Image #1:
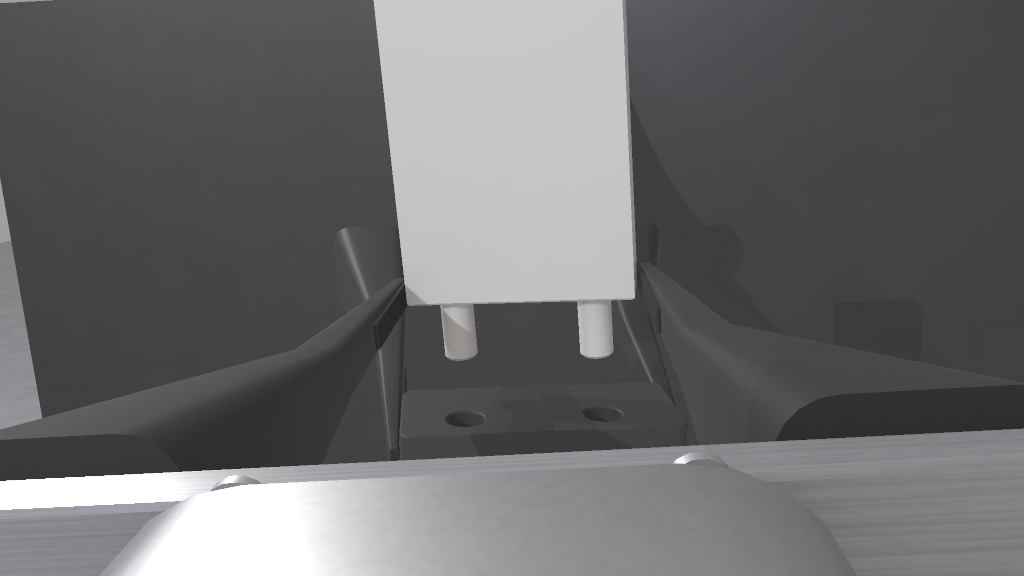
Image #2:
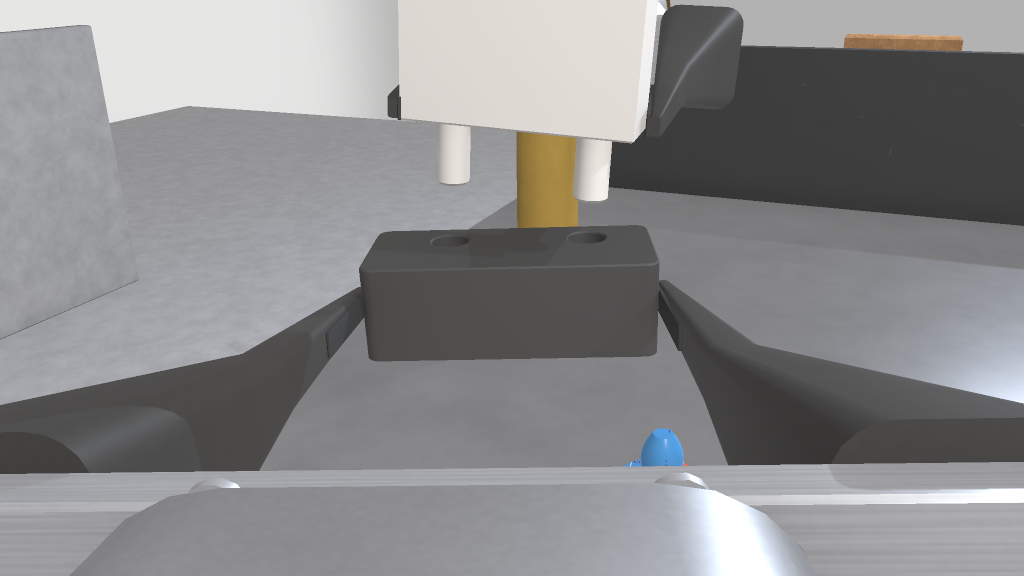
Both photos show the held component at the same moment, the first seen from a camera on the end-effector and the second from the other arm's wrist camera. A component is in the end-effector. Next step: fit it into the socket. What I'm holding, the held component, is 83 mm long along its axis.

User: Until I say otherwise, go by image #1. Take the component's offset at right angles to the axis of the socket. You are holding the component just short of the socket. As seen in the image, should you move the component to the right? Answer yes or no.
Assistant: Yes
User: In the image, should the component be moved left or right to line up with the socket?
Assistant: Right
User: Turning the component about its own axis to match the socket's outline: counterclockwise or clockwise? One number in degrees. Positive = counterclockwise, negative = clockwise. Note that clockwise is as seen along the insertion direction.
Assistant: 15.3
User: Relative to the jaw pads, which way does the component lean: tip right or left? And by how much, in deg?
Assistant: 0.0°
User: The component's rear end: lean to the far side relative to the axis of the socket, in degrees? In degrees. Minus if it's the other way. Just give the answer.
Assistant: 0.4
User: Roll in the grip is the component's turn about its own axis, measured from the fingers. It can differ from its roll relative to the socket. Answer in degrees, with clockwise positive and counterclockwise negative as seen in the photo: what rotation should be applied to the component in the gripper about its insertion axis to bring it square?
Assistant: -7.5°
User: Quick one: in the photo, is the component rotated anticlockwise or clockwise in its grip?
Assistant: It's rotated clockwise in its grip.
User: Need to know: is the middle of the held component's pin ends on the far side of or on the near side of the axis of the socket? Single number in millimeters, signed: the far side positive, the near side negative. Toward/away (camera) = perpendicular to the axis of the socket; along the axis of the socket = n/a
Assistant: 4
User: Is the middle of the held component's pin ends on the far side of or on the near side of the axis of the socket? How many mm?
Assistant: 4 mm to the far side
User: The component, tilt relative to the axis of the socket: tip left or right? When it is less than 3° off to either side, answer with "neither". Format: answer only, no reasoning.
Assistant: right
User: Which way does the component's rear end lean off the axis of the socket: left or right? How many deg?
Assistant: 4.4° left
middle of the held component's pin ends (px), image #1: (528, 355)
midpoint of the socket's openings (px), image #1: (534, 415)
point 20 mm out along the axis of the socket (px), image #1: (535, 320)
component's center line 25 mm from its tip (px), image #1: (519, 234)
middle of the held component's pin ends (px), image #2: (519, 190)
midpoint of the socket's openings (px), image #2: (518, 238)
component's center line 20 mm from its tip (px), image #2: (524, 86)
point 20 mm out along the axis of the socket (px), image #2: (514, 141)
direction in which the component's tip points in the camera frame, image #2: [-0.04, 0.92, 0.38]
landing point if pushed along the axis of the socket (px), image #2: (521, 245)
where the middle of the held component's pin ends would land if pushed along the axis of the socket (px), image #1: (528, 407)
